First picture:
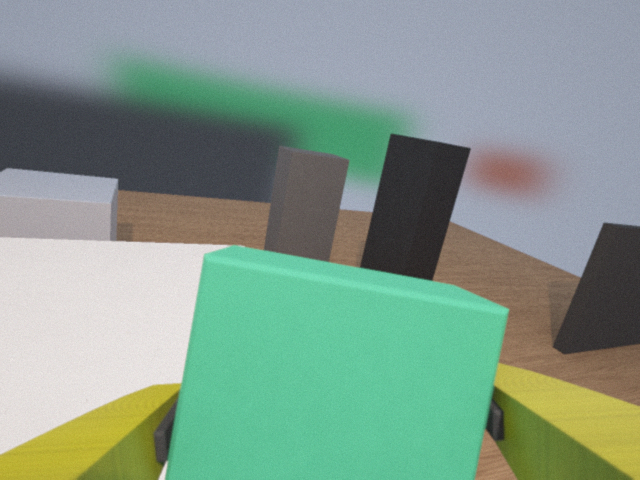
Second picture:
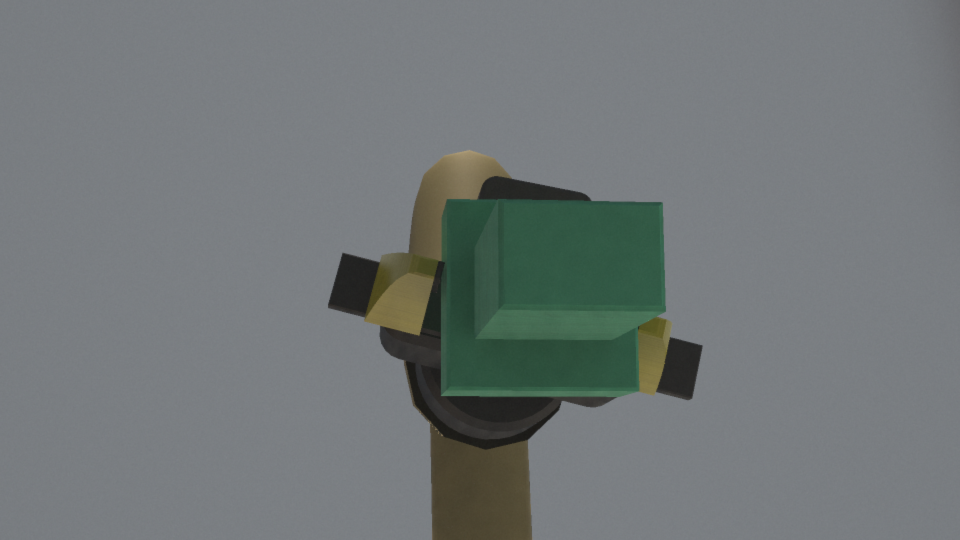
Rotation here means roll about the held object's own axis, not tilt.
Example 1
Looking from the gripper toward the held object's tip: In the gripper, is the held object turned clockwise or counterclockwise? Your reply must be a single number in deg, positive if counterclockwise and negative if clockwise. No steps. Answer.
-14
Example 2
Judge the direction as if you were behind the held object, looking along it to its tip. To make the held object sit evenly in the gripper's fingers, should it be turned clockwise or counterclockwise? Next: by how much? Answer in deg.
counterclockwise, 14°
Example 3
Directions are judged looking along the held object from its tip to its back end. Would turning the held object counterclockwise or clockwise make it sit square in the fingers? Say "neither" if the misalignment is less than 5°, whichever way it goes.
clockwise
